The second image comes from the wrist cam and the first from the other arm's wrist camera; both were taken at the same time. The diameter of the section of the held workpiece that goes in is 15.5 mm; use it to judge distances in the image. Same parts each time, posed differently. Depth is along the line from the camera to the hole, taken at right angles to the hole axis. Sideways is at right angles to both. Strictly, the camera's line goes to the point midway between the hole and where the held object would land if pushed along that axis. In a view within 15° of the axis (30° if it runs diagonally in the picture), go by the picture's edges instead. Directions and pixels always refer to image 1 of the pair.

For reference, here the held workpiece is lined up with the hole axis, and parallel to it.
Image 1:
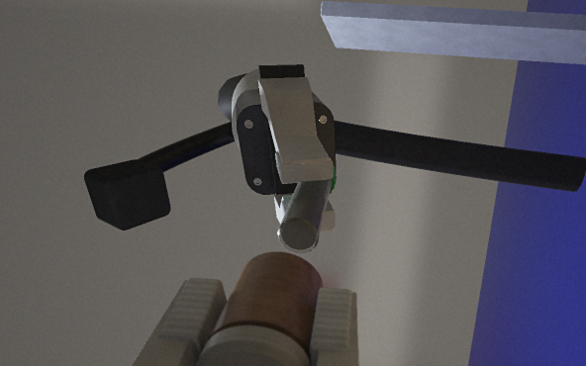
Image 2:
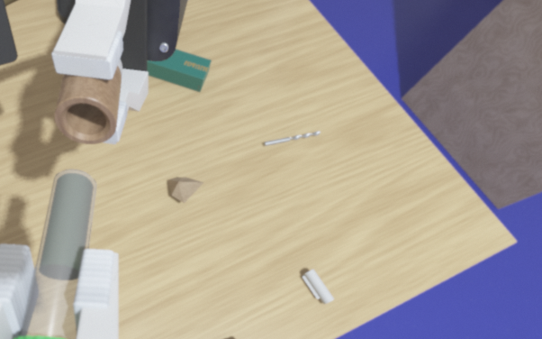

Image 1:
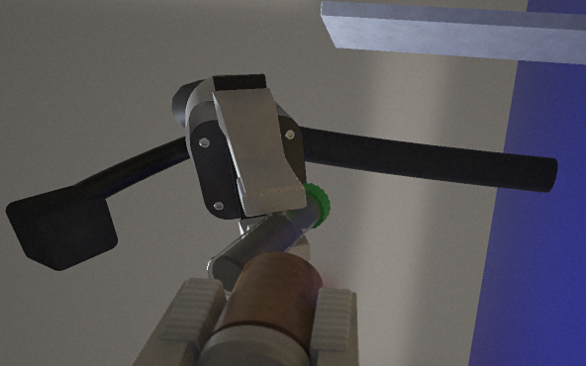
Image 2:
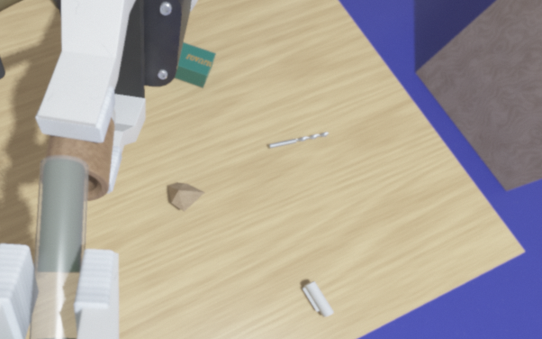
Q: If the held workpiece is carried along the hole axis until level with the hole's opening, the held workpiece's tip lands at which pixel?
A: (225, 282)

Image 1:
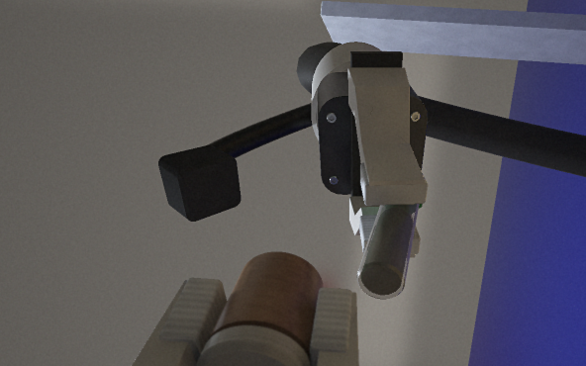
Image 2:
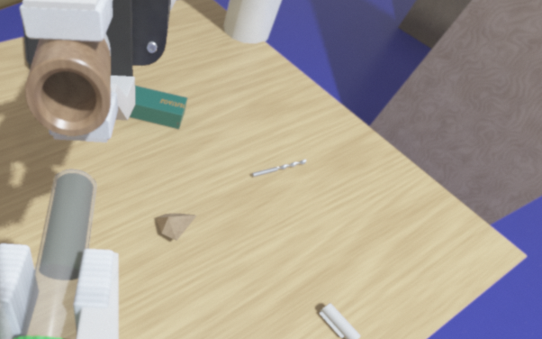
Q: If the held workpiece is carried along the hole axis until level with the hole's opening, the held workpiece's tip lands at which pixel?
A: (380, 287)
